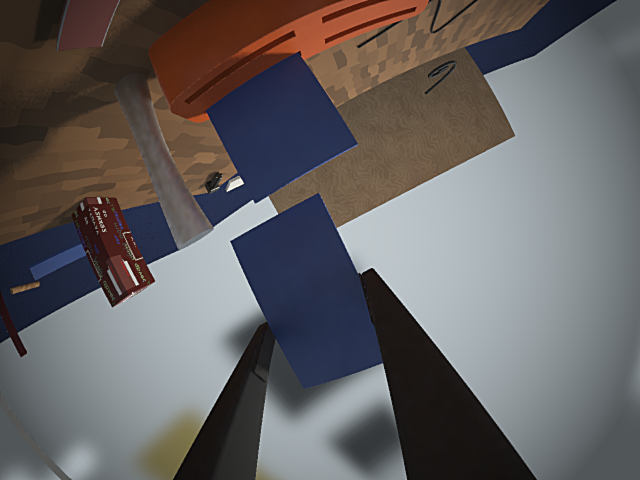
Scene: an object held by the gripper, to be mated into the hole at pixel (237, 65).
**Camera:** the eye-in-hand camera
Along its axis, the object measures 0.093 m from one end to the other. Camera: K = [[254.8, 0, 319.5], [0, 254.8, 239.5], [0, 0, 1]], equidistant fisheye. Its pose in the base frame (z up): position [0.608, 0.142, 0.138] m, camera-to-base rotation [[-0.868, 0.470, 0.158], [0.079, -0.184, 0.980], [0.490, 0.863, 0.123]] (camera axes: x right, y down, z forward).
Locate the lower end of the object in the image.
(272, 218)

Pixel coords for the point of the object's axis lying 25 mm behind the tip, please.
(292, 262)

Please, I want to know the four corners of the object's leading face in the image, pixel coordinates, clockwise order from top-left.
(229, 241), (318, 192), (319, 193), (232, 240)

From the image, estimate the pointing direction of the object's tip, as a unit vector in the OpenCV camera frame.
[-0.43, -0.90, 0.06]

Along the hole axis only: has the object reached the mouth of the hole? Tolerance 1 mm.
No

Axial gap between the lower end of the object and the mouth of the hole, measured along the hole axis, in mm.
65.1 mm

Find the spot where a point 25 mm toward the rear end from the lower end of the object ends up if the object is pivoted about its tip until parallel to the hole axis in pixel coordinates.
(296, 259)

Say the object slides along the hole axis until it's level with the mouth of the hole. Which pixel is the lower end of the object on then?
(217, 117)

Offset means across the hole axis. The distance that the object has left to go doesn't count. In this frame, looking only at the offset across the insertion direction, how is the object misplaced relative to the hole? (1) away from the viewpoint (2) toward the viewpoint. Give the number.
1

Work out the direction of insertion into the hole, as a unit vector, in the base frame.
[0.00, 0.00, -1.00]

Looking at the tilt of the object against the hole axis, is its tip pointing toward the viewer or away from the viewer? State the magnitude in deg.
10° away

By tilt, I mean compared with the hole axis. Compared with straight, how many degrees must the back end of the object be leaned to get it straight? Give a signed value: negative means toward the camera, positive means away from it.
+10°

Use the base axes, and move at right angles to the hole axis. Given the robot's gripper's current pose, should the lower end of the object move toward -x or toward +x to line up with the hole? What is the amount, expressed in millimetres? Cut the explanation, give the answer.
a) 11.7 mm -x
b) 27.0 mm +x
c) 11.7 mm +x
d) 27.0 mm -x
d

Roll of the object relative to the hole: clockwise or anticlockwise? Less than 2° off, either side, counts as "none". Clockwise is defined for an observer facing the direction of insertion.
none

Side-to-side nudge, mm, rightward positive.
20.4 mm

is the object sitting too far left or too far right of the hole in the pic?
too far left

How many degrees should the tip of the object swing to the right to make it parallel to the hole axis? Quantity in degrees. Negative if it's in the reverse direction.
-4
